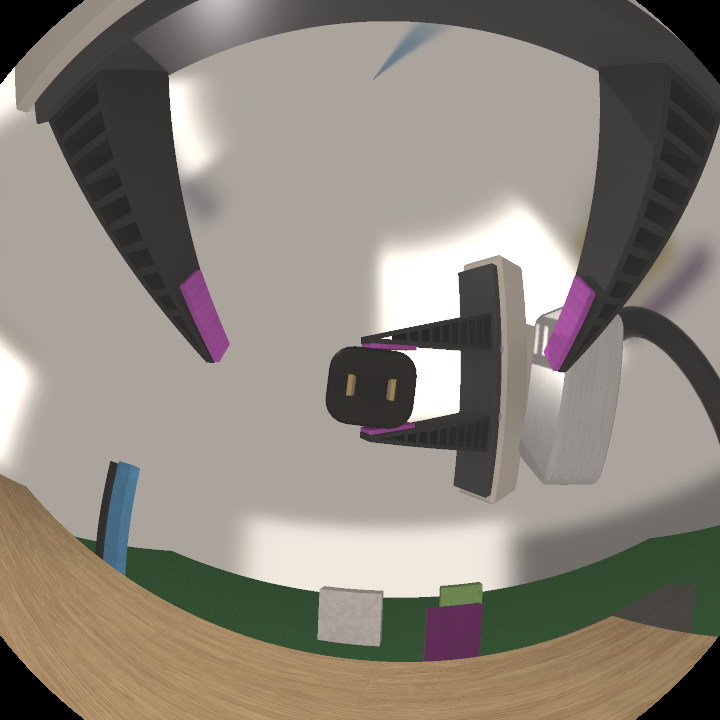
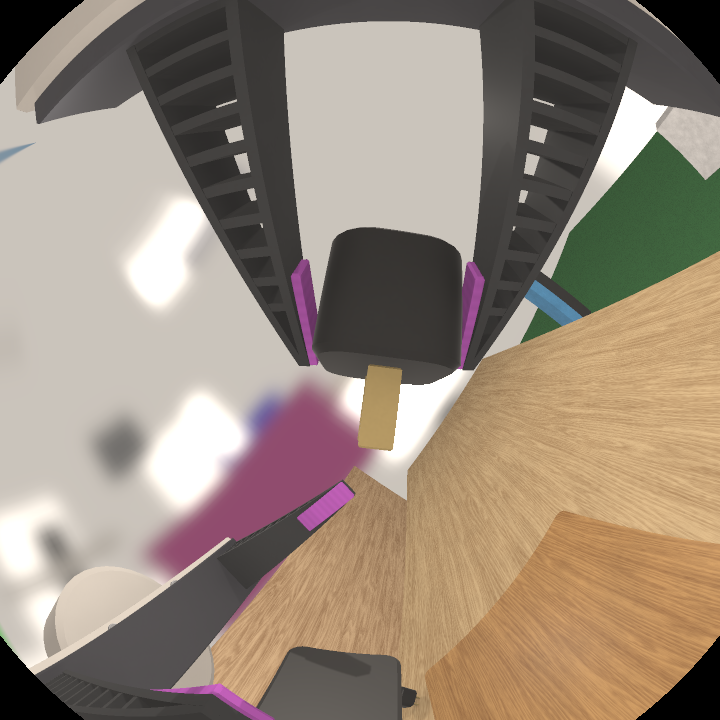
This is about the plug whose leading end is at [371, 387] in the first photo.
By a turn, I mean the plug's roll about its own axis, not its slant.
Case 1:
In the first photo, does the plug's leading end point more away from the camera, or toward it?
toward
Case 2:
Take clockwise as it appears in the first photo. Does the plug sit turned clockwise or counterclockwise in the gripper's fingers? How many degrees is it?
6° clockwise
